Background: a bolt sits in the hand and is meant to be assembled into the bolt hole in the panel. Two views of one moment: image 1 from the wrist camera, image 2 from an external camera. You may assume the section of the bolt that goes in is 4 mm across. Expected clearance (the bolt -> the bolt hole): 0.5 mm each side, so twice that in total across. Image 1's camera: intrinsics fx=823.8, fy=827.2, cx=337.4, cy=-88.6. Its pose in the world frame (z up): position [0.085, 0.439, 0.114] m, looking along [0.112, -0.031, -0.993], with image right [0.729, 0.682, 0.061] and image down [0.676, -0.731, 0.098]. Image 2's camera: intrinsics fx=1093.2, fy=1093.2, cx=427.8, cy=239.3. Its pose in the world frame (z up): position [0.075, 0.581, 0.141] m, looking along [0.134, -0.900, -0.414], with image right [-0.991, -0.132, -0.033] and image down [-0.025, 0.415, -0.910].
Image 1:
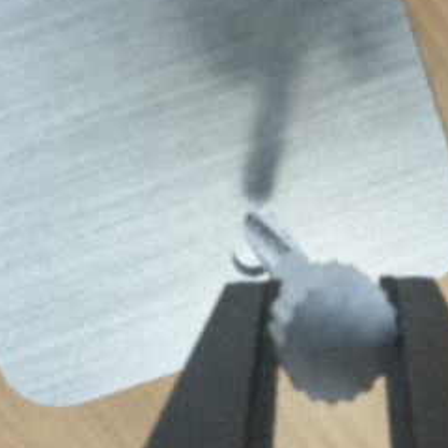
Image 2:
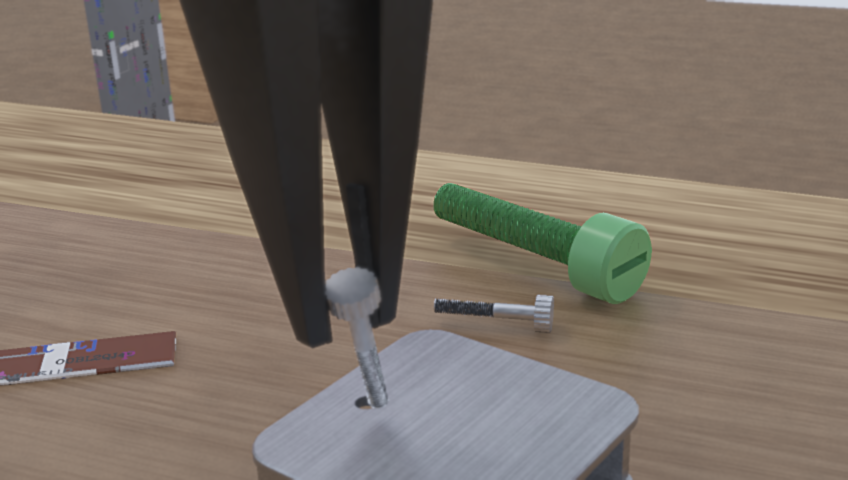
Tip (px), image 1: [257, 224]
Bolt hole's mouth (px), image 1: [253, 257]
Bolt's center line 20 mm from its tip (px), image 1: [303, 288]
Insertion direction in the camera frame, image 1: [-0.06, -0.10, 0.99]
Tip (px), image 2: [378, 401]
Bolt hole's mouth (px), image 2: [366, 402]
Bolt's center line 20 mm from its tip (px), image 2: [361, 329]
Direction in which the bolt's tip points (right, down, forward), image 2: [0.13, 0.75, 0.64]
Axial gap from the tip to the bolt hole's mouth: 0.0034 m
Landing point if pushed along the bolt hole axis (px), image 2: [379, 416]
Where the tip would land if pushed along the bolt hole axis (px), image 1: [258, 210]
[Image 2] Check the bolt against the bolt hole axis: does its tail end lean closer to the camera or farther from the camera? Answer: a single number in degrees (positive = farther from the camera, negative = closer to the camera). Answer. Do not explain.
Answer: -15.5
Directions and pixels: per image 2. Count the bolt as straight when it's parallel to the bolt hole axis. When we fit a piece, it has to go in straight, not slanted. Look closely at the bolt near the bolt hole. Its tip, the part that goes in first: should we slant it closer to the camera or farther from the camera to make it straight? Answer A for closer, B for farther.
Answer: A
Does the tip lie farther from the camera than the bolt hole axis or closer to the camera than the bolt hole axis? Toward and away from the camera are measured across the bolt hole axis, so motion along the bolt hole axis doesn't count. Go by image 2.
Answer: Closer
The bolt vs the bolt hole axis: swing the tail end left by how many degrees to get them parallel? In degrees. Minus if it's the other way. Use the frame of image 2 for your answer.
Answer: -7.1
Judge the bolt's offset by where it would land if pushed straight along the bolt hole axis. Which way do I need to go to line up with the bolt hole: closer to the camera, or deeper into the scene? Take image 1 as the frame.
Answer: Deeper into the scene.
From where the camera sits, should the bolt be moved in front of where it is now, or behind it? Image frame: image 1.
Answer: behind
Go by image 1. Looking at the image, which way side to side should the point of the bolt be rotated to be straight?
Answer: Right
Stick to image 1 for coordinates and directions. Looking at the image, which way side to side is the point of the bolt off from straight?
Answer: Left
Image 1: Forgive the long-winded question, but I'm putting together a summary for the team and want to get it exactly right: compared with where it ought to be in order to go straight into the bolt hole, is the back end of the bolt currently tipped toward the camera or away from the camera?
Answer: Toward
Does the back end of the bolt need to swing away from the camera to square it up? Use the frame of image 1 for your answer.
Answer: Yes
